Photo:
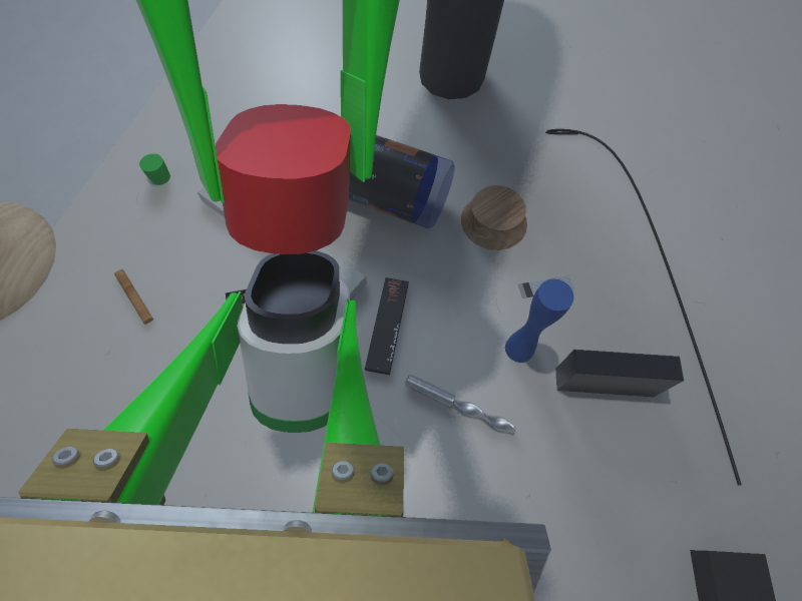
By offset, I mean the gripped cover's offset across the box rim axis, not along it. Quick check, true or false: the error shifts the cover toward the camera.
False
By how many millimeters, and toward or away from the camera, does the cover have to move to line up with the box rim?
2.3 mm toward the camera.
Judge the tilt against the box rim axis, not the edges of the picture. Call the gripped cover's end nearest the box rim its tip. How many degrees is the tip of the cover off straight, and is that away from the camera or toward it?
5°, away from the camera
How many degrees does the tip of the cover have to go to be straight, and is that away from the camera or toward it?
5°, toward the camera
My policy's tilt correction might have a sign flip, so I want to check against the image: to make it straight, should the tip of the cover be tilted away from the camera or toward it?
The tip should be tilted toward the camera.
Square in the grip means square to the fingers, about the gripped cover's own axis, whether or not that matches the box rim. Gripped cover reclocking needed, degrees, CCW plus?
+29°
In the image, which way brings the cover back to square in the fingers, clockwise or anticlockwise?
anticlockwise
